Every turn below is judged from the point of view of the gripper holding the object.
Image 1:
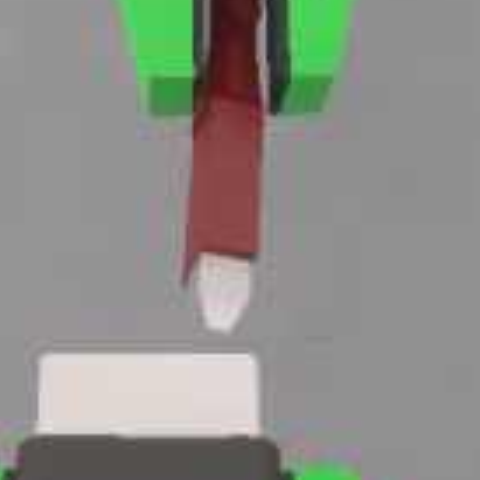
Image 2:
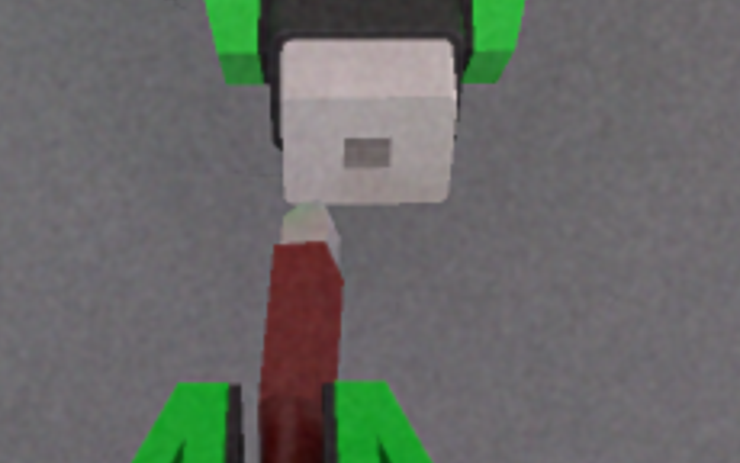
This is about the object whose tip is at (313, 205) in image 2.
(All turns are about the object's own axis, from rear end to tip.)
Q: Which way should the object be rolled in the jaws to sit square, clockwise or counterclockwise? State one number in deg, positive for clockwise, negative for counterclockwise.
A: 15
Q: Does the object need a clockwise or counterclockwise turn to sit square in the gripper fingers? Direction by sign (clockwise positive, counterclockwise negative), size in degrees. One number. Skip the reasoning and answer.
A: 15
